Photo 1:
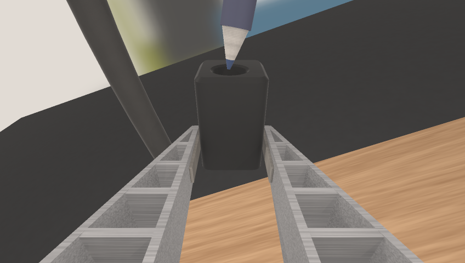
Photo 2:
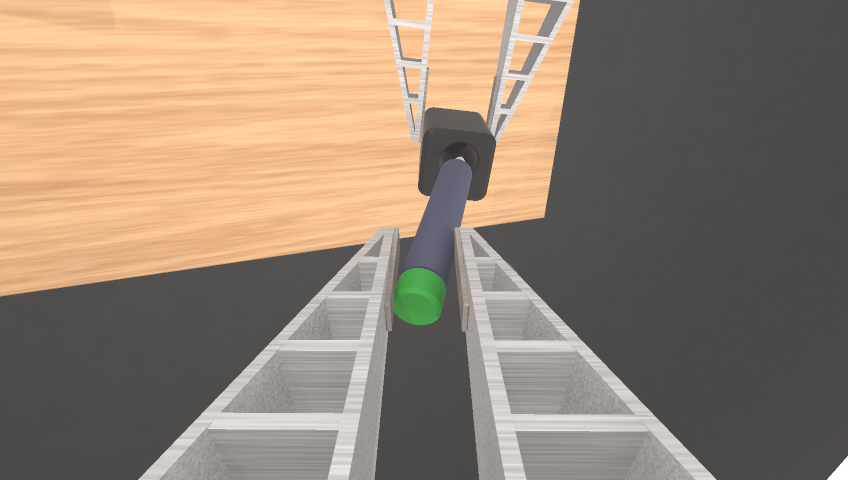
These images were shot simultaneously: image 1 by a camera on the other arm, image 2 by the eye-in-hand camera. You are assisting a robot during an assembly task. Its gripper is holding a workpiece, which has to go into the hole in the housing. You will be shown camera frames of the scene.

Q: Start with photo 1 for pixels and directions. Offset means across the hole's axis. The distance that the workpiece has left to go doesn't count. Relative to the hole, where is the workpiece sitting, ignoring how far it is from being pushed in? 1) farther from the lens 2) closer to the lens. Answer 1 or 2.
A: 2
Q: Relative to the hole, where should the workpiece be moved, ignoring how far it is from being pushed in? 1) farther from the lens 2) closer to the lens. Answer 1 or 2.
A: 1
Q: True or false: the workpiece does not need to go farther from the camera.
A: False
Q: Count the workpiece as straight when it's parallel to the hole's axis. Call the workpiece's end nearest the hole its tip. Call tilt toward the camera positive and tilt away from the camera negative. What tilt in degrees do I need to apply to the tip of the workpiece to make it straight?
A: -8°
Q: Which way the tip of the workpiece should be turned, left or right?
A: It should be turned to the right.
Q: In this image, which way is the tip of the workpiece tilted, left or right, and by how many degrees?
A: Left, 10 degrees
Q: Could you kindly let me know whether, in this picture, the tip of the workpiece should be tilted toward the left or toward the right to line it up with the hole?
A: The tip should be tilted toward the right.
